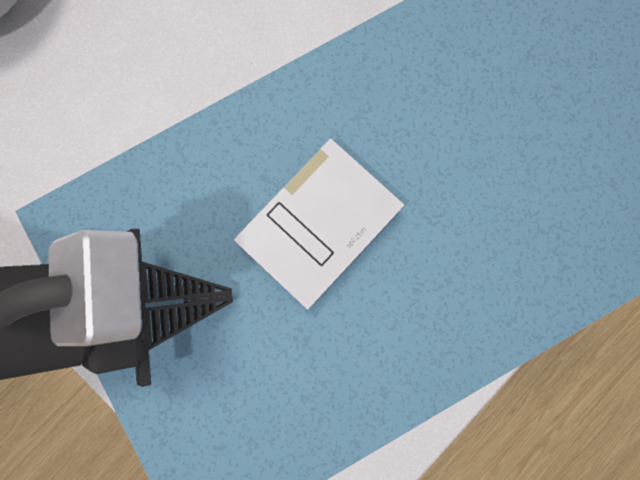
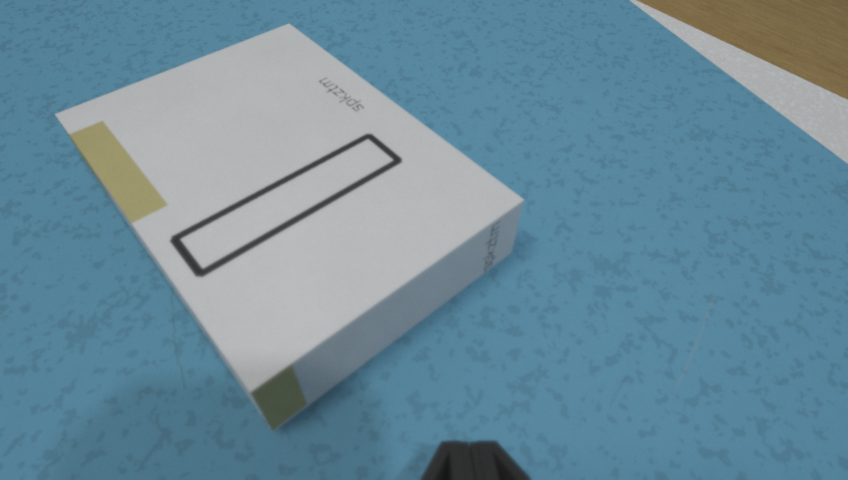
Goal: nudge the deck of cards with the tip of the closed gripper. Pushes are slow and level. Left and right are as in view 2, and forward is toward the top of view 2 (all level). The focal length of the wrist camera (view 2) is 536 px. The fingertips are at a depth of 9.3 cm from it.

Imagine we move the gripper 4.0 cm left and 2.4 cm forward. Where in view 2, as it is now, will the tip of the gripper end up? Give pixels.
[265, 333]

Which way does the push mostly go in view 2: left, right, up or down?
left

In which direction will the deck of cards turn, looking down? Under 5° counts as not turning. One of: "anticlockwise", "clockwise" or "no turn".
clockwise

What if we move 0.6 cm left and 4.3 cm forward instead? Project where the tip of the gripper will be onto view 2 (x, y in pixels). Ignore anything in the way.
[430, 259]

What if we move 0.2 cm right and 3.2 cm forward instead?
[469, 301]
